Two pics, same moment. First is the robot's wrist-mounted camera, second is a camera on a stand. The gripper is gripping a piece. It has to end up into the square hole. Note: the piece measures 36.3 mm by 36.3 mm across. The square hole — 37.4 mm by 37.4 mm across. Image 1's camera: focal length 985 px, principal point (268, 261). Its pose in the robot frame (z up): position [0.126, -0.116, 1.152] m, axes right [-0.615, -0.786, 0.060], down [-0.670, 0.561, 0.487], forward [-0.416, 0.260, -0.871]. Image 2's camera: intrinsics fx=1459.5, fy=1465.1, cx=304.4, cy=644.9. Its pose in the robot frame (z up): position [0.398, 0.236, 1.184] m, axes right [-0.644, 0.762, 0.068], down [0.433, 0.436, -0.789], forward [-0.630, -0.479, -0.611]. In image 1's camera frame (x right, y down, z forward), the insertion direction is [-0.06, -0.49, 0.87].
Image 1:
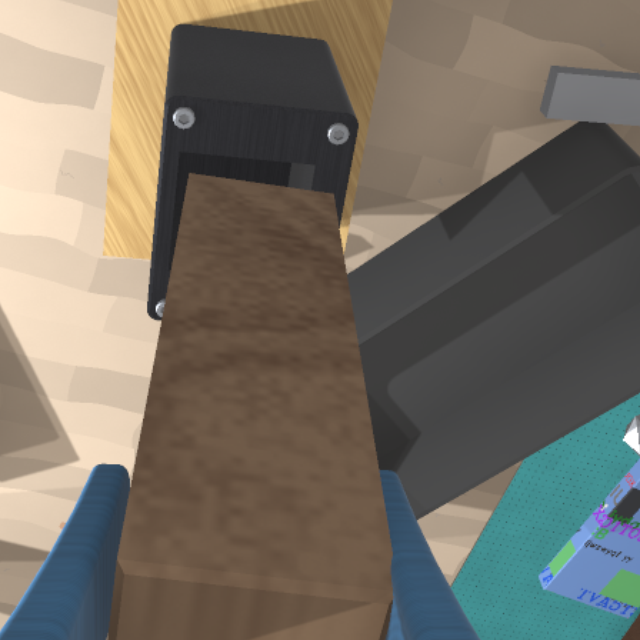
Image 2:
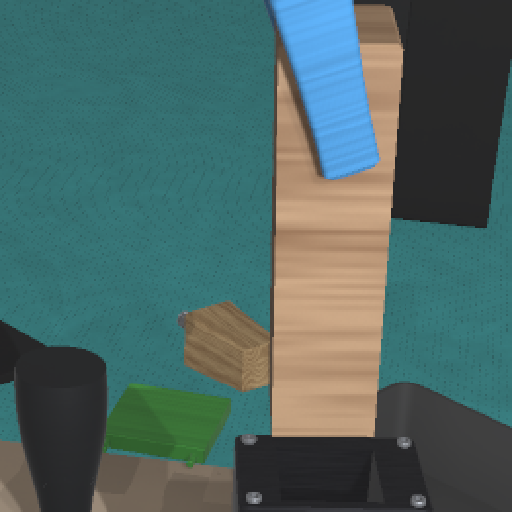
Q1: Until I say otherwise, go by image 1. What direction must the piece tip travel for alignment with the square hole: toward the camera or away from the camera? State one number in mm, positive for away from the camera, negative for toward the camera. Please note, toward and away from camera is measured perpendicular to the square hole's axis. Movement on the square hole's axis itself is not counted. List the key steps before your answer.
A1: Image 1: tip at (251, 246), square hole at (239, 219)
Image 2: tip at (319, 411), square hole at (328, 474)
Let g be the gap along the axis, d the offset away from image 1's camera, and s the offset to the right in image 1
s ≈ 2.4 mm
In image 1 it looks 7.2 mm out along the axis: 0.45 g + 0.89 d - 0.01 s = 7.2
In image 2 it looks 22.1 mm out along the axis: 0.86 g + 0.17 d + 0.49 s = 22.1
Solving: g = 25.2 mm, d = -4.6 mm
Answer: 4.6
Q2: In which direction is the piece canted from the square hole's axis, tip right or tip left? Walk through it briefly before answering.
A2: Tip at (251, 246)
50 mm back along its center line: (248, 348)
If it were straight, that would be at (261, 357)
The difference has a component of 12.4 px left
At about 4.71 px/mm, that's 12.4 / 4.71 = 2.6 mm
Its tail end leans asin(2.6 / 50) = 3° that way, so its tip points right
Answer: Right
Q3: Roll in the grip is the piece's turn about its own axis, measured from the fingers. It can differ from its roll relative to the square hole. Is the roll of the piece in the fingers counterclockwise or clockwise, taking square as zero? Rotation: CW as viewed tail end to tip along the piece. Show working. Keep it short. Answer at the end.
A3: Across its tip, its midline runs from (185, 237) to (315, 255)
Square in the fingers, that would run from (185, 244) to (316, 248)
So it's rolled about 7° clockwise
Answer: Clockwise
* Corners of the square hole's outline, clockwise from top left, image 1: (179, 151), (315, 165), (295, 281), (168, 270)
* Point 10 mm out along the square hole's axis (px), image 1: (241, 235)
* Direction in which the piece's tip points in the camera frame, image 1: [0.00, -0.45, 0.90]
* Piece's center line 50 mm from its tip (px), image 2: (325, 284)
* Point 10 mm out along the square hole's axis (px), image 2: (331, 451)
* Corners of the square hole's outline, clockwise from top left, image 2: (275, 447), (373, 450), (384, 502), (281, 500)
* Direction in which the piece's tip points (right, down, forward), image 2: [-0.03, 0.75, 0.66]
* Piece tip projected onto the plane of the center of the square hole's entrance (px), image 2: (314, 472)
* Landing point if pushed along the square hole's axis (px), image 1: (247, 203)
